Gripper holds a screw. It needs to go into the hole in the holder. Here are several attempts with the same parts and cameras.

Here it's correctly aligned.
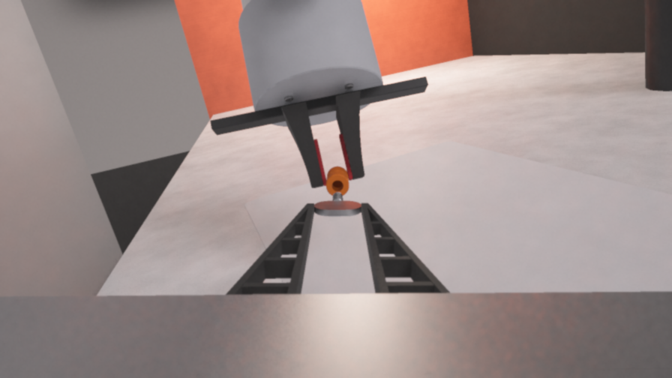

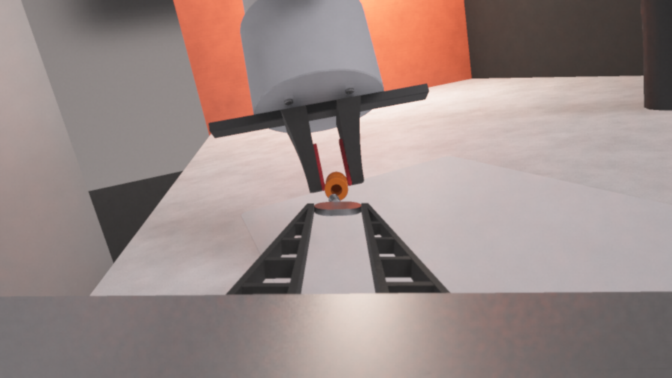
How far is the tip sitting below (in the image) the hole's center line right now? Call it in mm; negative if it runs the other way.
+0.9

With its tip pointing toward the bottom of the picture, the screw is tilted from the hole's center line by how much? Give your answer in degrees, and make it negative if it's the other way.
0

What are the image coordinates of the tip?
(333,199)

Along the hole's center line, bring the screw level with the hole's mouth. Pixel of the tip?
(333,191)

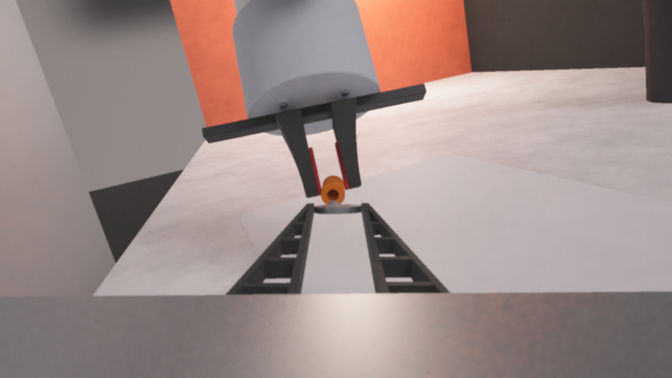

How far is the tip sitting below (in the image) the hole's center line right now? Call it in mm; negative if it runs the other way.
+2.2

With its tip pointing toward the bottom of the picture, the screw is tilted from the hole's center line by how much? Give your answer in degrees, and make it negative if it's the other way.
+9

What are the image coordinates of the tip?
(332,205)

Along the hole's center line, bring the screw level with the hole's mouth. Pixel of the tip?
(333,199)

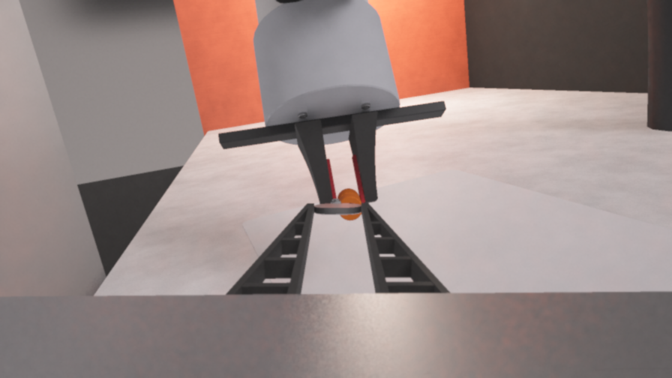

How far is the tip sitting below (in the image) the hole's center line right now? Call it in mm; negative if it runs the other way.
-4.7

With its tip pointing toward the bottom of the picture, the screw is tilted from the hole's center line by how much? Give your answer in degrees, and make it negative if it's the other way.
+6

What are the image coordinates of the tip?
(335,203)

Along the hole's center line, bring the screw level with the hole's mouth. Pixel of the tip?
(335,199)

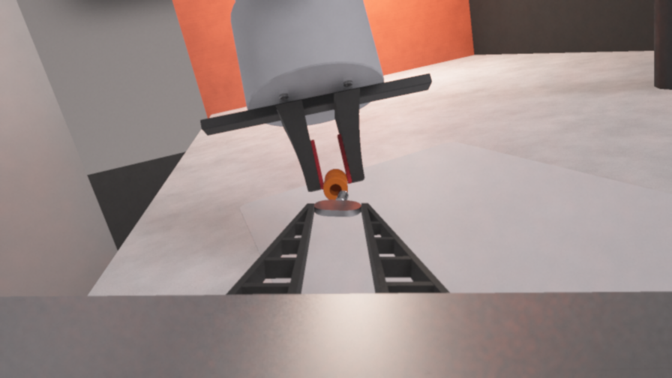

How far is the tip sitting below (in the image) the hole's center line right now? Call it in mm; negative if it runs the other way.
+0.8

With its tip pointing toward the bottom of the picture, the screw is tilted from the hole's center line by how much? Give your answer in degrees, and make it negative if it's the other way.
-2

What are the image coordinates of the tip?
(343,195)

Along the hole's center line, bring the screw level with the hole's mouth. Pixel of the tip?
(343,191)

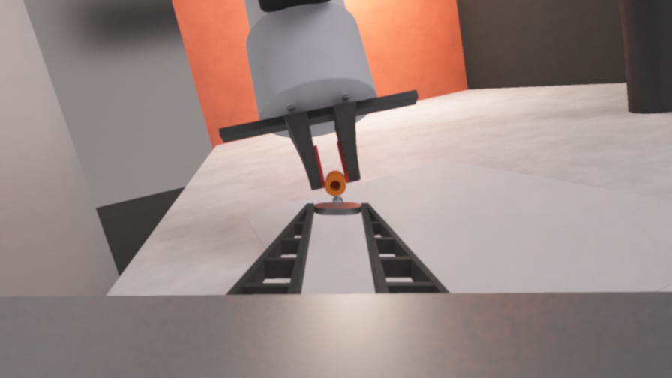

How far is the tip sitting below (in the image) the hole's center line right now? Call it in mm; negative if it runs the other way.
+0.7

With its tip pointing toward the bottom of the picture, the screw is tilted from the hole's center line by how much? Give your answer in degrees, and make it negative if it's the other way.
0

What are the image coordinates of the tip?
(337,200)

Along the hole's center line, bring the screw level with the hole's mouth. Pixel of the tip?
(337,187)

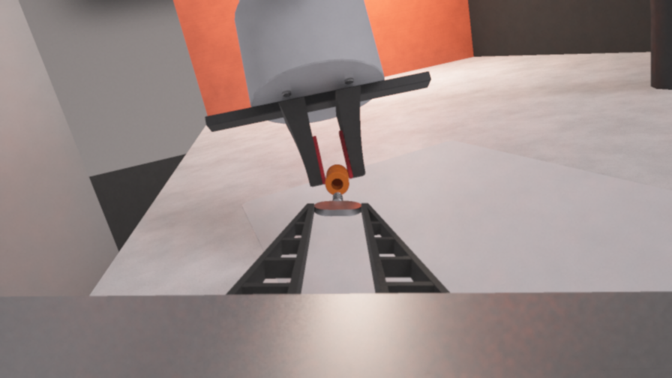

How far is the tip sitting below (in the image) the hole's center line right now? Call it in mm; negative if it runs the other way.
+3.2

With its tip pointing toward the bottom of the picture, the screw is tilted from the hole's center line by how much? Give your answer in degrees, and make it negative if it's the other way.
0

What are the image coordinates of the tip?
(337,197)

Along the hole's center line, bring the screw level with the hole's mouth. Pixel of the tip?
(337,190)

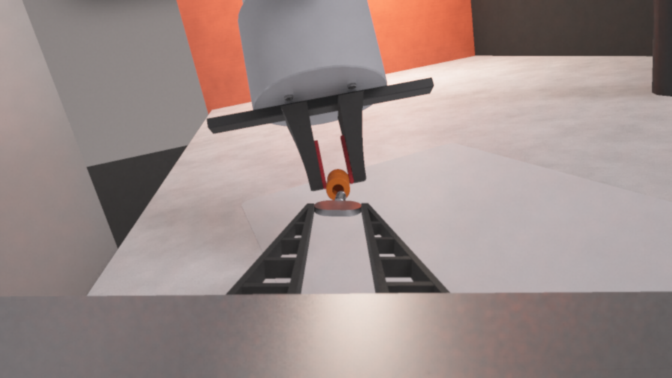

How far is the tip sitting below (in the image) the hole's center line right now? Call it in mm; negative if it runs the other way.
-0.2

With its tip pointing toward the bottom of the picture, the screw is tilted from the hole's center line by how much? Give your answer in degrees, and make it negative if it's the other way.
-1

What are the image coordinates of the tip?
(341,196)

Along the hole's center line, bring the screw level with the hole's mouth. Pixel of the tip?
(340,189)
